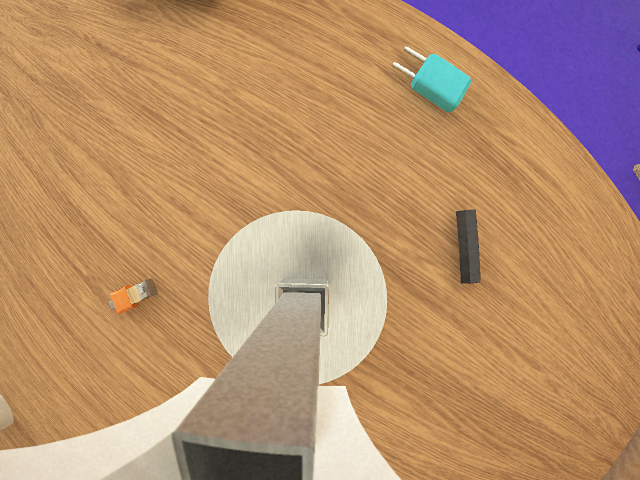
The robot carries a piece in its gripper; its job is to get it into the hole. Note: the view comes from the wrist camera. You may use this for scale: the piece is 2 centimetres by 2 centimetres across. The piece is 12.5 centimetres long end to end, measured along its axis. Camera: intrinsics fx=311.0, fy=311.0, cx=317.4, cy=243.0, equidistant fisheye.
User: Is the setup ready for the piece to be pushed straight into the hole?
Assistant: Yes. It's lined up and straight, so push it straight in.

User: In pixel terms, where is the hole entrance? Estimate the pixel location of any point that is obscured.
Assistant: (301, 310)

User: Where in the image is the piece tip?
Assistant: (301, 311)

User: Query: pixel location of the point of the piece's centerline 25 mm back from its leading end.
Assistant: (297, 323)

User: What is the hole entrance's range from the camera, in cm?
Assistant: 16.6 cm

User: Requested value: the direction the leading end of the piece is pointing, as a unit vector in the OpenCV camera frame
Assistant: [0.02, 0.00, 1.00]

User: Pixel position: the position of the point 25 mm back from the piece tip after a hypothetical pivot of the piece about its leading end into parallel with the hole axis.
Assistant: (297, 323)

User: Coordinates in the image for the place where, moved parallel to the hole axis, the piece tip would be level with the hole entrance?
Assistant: (302, 310)

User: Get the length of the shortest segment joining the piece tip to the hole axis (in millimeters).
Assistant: 0.3
